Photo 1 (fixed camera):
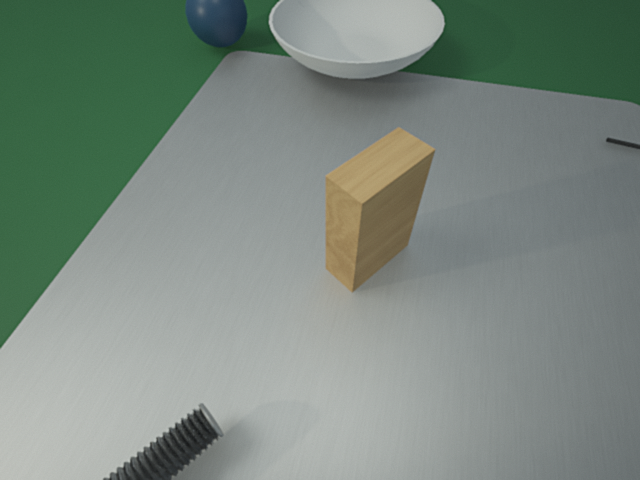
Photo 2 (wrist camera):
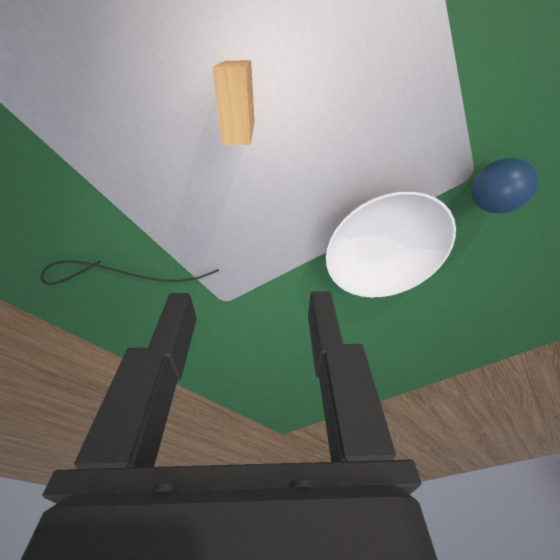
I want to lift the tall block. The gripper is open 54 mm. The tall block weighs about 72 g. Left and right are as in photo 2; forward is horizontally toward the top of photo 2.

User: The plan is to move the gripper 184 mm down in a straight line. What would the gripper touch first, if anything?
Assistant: Nothing
